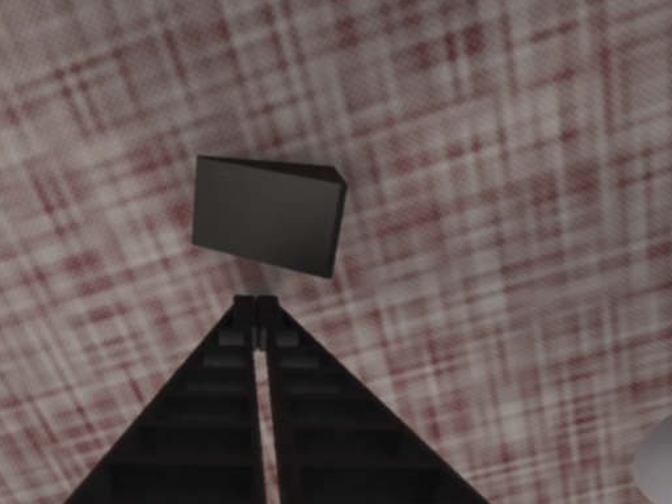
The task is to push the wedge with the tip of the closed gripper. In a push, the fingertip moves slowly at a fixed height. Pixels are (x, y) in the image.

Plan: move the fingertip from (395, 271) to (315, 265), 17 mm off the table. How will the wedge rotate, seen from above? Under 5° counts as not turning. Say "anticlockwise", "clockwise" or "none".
clockwise
